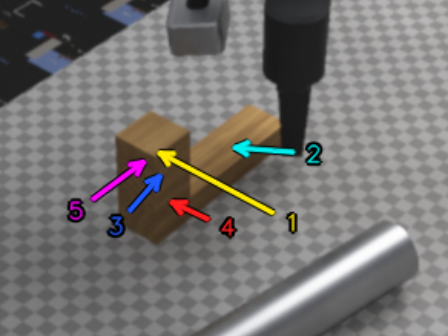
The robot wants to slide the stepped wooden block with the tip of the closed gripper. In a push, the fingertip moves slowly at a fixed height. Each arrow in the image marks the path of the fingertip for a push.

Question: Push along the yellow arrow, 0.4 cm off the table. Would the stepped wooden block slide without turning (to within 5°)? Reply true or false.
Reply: false
